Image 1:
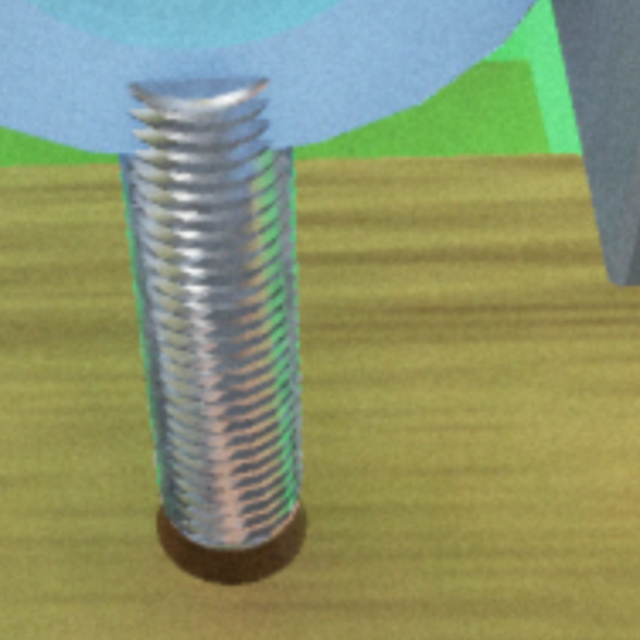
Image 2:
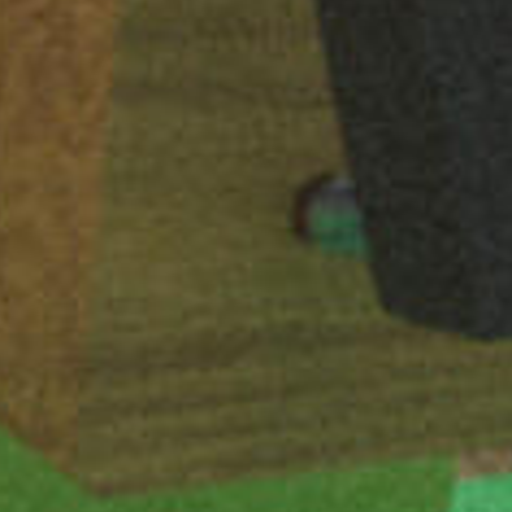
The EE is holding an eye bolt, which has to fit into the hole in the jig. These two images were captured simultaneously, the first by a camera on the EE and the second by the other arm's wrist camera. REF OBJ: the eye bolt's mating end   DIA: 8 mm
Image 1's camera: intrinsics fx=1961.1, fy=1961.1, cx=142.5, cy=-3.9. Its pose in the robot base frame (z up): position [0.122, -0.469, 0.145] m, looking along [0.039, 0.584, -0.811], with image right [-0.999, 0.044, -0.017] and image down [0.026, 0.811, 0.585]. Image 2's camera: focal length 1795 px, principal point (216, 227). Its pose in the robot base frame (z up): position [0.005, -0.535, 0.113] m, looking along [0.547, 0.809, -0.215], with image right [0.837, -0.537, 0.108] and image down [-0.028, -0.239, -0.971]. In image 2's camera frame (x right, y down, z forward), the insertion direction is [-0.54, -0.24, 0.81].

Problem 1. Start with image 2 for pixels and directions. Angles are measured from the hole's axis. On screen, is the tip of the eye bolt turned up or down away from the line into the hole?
down

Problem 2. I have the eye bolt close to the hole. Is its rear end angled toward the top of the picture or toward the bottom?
Top
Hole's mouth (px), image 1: (231, 522)
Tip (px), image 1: (230, 489)
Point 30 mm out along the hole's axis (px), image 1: (220, 98)
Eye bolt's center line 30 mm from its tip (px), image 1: (203, 112)
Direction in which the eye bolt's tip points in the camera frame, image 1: [0.07, 0.72, 0.69]
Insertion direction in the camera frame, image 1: [0.04, 0.81, 0.58]
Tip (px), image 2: (335, 216)
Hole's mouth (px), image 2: (321, 210)
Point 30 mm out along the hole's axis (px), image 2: (503, 283)
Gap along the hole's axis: 0.0027 m
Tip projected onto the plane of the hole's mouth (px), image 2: (321, 210)
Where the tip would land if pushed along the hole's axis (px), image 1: (231, 522)

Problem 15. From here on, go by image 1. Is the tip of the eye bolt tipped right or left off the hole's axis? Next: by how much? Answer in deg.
Right, 1°

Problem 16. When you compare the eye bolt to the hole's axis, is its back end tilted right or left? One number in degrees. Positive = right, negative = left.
-1
